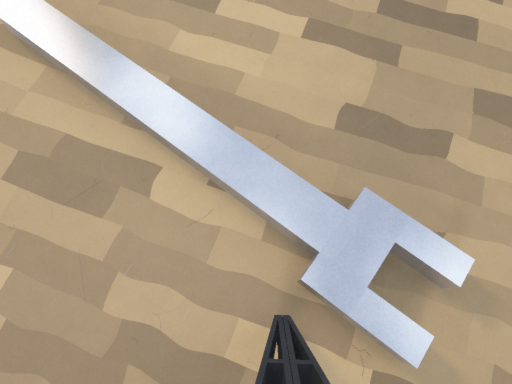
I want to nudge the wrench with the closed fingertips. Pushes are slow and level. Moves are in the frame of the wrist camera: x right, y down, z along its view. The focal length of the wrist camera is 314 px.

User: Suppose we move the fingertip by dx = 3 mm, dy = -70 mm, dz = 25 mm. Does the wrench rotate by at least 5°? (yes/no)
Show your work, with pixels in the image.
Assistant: The push goes from (281, 324) to (284, 145).
In the image, it goes mostly up.
The center of mass is at (208, 146).
The push's line passes right of the center of mass.
Pushing up, right of the center of mass, turns it counterclockwise.
Answer: yes

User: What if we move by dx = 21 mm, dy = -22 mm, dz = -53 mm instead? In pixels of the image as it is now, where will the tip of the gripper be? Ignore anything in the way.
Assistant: (409, 326)
